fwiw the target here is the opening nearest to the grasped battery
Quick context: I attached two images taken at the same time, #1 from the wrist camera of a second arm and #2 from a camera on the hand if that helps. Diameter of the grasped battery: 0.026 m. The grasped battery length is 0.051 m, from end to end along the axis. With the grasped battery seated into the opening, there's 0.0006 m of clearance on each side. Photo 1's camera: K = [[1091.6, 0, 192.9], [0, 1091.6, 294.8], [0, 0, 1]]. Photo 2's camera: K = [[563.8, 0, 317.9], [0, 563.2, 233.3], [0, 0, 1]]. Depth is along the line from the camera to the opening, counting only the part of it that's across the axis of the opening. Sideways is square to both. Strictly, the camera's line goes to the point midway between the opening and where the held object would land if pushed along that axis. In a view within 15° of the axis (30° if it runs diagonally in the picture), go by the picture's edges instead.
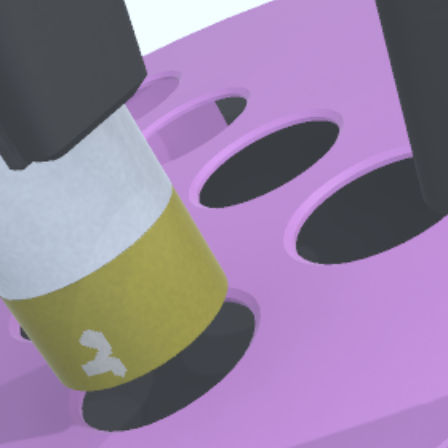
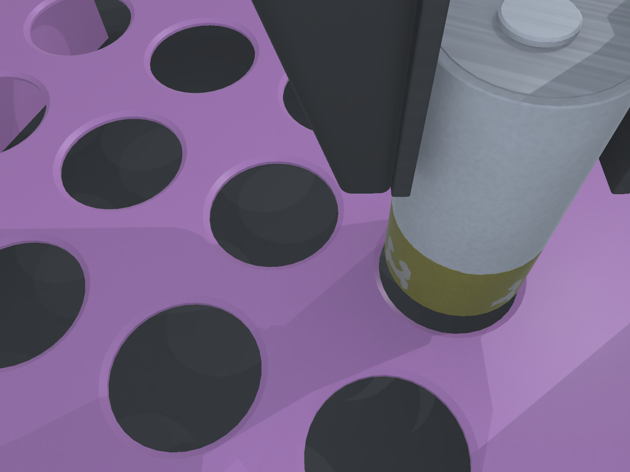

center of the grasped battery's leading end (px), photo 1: [142, 326]
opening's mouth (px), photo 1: [162, 356]
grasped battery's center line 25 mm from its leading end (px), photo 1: [42, 172]
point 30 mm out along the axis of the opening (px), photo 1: [45, 174]
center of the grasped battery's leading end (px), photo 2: [454, 253]
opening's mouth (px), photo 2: [449, 266]
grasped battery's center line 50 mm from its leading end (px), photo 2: [536, 23]
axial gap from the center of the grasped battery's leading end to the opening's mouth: 5 mm
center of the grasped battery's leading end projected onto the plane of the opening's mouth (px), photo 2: [449, 267]
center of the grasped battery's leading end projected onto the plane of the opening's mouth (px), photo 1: [162, 356]
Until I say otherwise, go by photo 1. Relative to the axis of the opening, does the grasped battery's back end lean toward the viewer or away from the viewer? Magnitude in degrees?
away, 0.3°
